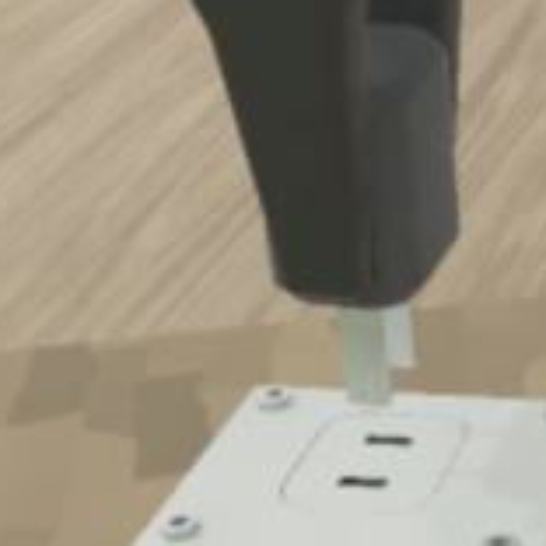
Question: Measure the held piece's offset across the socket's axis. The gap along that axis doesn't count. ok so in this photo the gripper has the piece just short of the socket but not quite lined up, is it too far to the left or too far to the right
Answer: too far to the right
